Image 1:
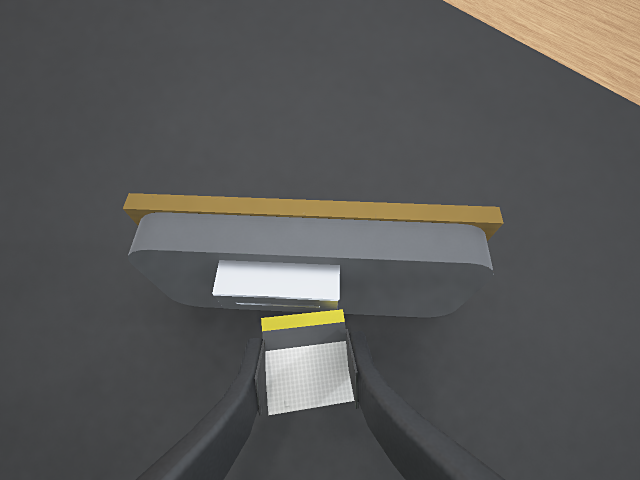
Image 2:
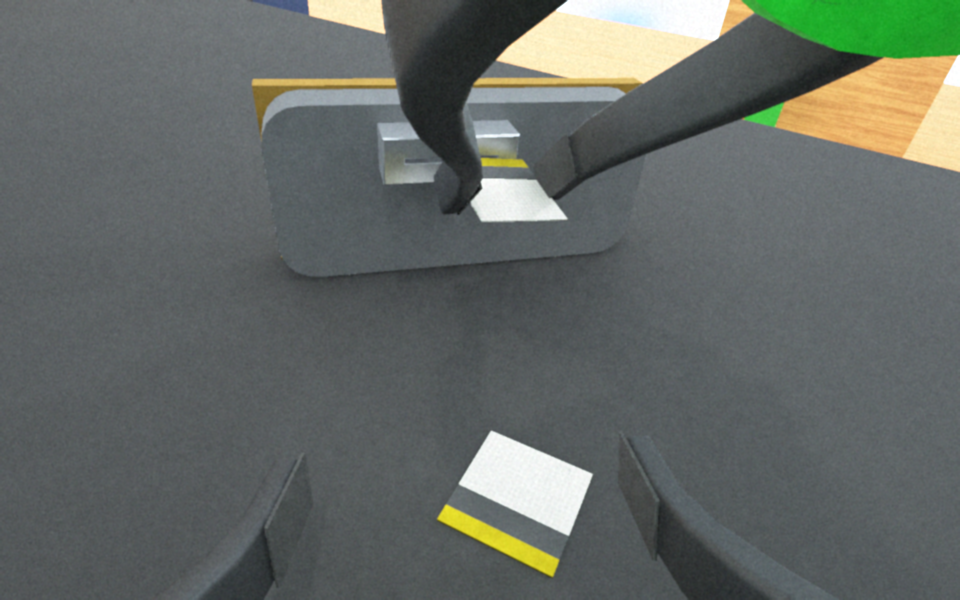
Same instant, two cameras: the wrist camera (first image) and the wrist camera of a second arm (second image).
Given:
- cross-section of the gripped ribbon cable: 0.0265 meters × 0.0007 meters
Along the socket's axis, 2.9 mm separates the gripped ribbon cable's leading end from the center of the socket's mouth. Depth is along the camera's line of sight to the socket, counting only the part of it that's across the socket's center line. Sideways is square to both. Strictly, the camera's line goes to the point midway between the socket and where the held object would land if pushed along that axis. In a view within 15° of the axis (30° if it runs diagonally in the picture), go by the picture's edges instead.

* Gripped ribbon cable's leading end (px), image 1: (302, 313)
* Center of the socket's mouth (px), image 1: (277, 305)
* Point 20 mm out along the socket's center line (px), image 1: (270, 369)
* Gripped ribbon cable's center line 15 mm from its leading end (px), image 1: (308, 362)
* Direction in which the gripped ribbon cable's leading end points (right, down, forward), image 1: [-0.12, -0.95, 0.29]
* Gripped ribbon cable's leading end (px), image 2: (483, 159)
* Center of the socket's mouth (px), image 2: (452, 159)
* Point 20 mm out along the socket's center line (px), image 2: (468, 190)
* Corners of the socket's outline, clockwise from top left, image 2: (405, 159), (497, 155), (497, 160), (405, 164)
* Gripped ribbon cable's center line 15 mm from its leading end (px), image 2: (505, 190)
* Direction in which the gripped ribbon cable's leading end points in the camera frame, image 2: [-0.40, -0.72, 0.57]
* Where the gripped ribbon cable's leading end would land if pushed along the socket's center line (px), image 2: (481, 155)
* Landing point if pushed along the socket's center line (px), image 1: (303, 305)
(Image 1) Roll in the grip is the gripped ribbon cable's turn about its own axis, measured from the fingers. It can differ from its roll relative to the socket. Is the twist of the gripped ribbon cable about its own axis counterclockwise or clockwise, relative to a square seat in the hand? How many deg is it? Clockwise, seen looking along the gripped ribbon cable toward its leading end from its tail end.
11 deg clockwise
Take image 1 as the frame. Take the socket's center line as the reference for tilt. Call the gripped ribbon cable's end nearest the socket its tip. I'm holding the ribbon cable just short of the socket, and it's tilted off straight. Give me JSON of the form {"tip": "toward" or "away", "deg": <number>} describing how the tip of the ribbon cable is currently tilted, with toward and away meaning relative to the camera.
{"tip": "toward", "deg": 11}
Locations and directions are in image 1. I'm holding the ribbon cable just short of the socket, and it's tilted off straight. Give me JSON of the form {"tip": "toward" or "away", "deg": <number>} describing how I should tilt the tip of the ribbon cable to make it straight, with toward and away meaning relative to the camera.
{"tip": "away", "deg": 11}
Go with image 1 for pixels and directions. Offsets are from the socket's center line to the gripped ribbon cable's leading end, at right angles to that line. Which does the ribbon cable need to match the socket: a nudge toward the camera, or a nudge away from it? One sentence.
It needs a nudge away from the camera.
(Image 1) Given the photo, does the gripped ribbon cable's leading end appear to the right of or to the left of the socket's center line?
Right
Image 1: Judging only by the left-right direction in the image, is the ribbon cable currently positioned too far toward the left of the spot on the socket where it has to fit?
No
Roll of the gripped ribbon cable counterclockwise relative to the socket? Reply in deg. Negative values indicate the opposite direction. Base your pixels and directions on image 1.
-11
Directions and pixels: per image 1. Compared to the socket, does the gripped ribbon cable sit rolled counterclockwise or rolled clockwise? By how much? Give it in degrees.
11 deg clockwise
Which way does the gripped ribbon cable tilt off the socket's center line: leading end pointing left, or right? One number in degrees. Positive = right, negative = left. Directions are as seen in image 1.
-11
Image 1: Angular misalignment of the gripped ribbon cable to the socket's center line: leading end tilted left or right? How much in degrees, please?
11 deg left
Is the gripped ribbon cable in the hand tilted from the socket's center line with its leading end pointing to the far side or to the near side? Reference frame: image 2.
Near side
